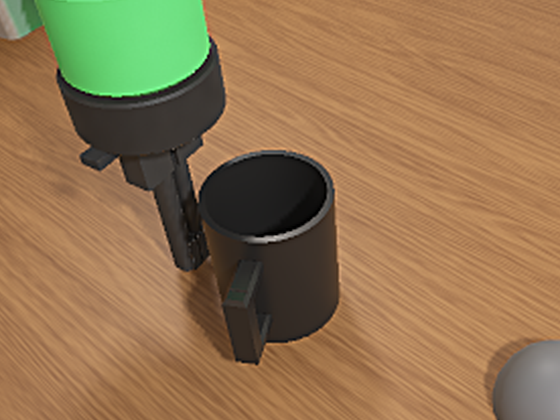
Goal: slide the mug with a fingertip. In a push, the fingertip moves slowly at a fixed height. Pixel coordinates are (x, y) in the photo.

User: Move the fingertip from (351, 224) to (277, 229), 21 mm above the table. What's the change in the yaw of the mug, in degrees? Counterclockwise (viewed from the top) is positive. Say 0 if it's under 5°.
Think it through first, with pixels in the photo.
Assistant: In the photo, it goes mostly left.
The center of mass is at (272, 263). Projected to the push's height, it's at (274, 280).
The push's line passes above the center of mass.
Pushing left, above the center of mass, turns it counterclockwise.
Answer: 30
